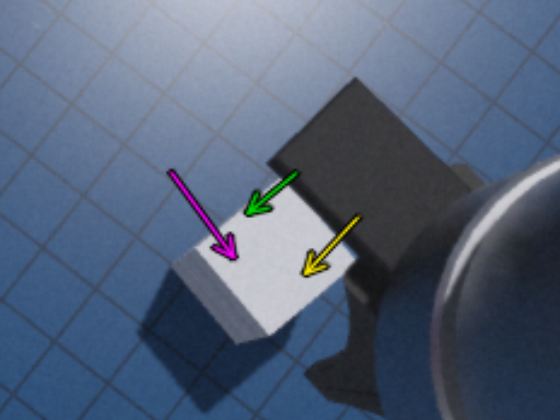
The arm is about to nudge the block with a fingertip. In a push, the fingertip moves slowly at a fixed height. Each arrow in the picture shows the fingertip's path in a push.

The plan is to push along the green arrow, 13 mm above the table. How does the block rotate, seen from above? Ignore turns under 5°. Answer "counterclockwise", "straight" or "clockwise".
counterclockwise
